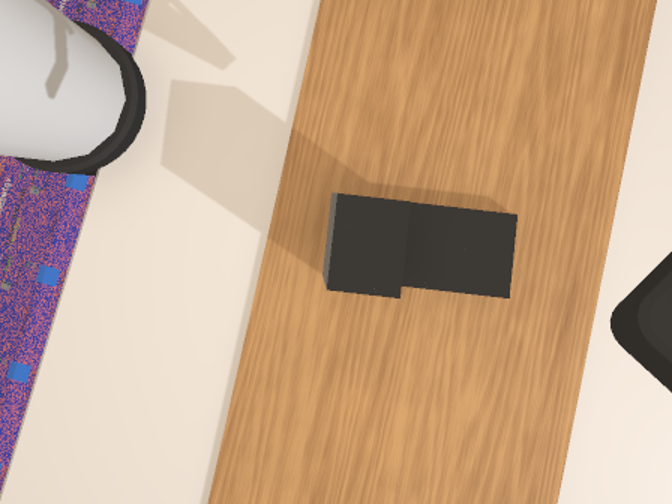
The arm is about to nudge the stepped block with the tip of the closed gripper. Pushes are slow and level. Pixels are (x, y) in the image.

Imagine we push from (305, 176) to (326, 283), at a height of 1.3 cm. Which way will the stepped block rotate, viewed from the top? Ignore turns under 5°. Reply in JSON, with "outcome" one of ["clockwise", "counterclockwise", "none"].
{"outcome": "counterclockwise"}
